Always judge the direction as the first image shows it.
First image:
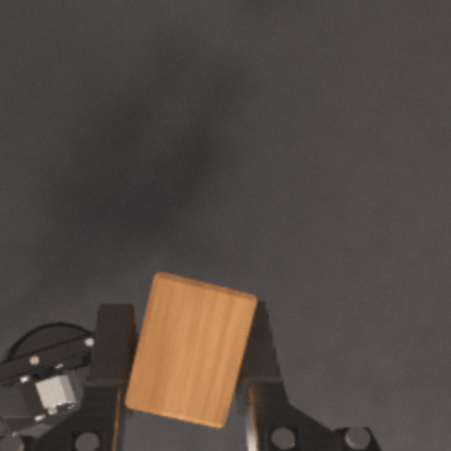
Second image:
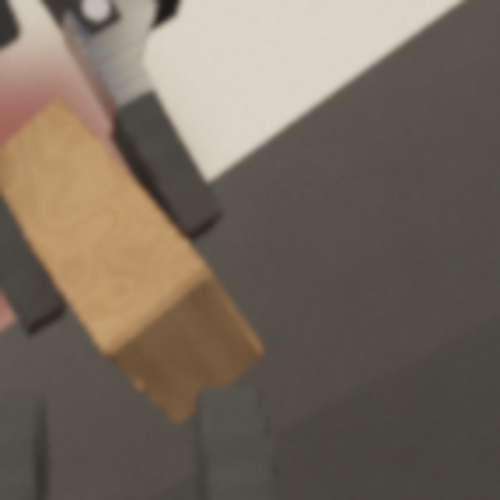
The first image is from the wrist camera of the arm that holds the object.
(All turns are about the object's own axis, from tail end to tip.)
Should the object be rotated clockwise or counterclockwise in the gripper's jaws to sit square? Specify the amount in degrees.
Counterclockwise, 15°

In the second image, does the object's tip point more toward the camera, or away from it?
Toward

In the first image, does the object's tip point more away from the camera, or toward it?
Away
